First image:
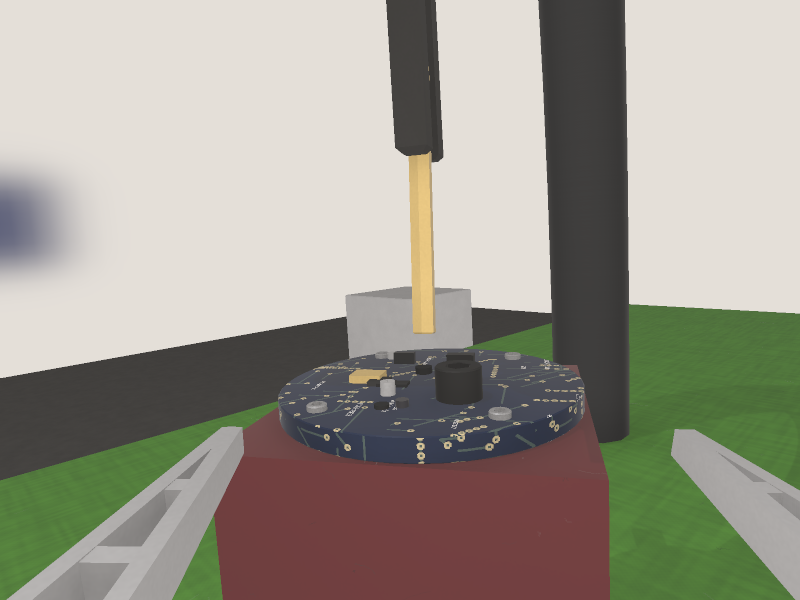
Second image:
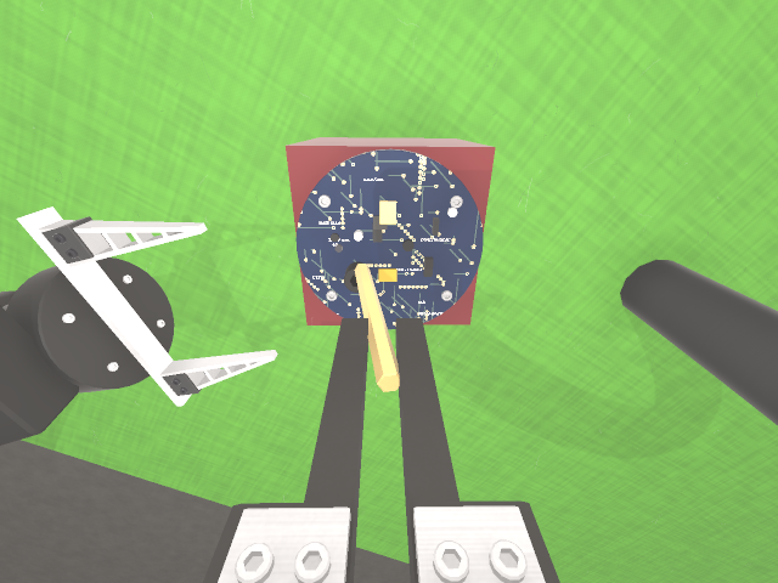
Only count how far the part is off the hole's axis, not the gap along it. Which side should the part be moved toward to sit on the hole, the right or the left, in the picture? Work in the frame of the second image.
left
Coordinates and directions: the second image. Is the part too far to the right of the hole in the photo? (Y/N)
Y
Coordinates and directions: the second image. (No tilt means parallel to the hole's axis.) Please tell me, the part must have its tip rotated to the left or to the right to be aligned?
To the right.
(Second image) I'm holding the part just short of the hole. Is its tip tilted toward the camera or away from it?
Away from the camera.
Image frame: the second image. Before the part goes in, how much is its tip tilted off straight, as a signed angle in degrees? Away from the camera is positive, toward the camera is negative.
+1.8°
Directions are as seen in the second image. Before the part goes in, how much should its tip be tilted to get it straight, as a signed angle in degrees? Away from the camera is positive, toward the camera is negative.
-1.8°
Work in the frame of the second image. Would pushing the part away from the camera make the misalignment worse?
No
